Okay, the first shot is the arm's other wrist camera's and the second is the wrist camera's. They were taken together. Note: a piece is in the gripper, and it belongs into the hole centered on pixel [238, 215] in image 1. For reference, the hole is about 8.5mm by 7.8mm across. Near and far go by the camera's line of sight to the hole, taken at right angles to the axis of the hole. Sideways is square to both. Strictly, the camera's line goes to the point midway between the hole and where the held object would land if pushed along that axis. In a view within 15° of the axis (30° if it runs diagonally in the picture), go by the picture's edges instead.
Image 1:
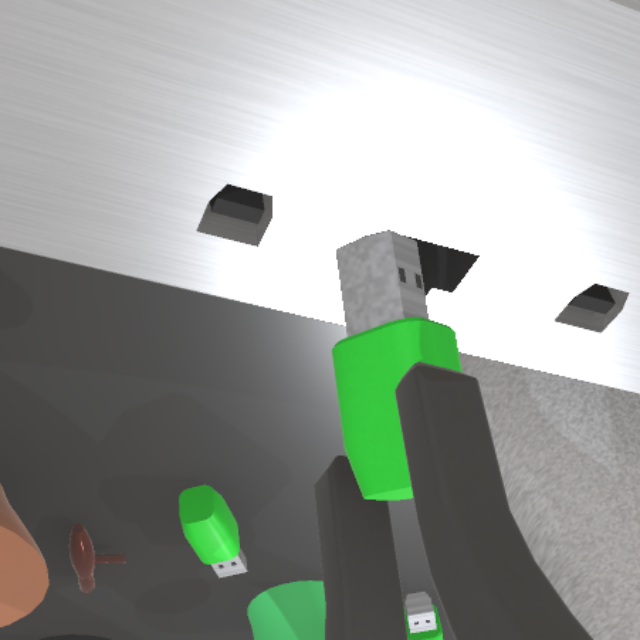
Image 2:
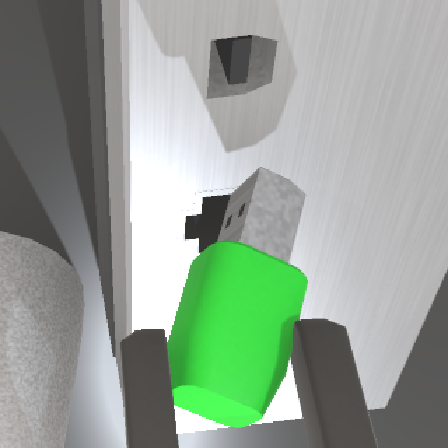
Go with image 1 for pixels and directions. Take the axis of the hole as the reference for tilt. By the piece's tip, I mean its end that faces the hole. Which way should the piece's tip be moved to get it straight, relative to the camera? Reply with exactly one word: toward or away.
away

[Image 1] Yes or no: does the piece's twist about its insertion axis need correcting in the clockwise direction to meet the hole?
No

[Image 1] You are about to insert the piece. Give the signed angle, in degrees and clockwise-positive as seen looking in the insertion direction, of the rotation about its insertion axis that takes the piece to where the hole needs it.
-23°

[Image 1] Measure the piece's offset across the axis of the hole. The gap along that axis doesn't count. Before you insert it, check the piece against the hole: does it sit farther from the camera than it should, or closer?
Farther

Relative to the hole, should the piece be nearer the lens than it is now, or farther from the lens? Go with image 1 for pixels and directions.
Nearer

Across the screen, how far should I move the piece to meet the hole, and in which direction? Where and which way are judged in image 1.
16.0 mm to the left
